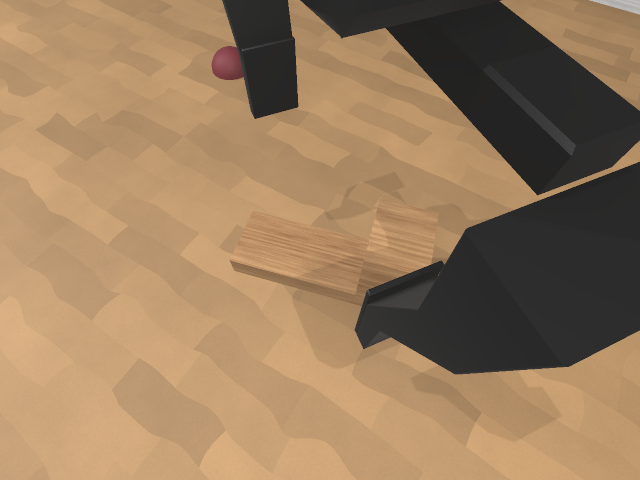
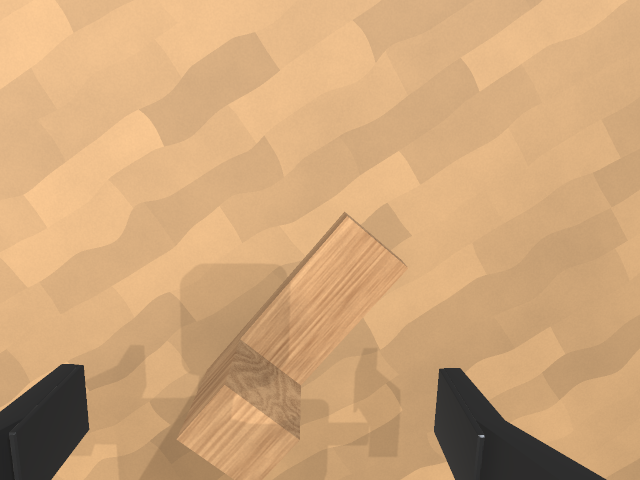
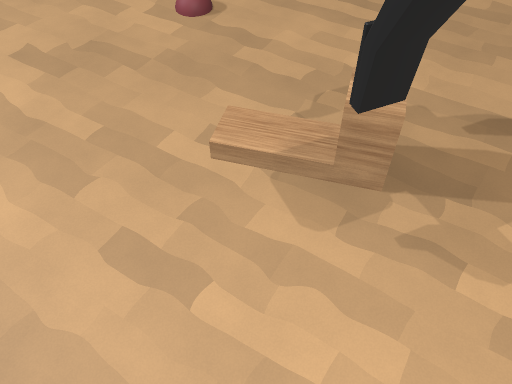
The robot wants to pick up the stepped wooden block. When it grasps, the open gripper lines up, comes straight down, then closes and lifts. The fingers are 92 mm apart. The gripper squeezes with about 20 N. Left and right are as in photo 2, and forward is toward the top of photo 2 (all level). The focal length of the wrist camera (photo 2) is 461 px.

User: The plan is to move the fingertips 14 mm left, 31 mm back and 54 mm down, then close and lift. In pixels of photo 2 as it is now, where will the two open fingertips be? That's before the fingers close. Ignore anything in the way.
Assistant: (124, 394) and (359, 396)

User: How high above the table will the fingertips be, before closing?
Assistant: 23 mm

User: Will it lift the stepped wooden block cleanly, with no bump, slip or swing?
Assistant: Yes

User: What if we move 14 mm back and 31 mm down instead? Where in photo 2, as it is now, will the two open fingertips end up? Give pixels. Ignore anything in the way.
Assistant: (135, 386) and (408, 388)

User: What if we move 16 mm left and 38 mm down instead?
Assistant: (89, 338) and (359, 341)

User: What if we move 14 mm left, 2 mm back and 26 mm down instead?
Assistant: (82, 358) and (371, 361)
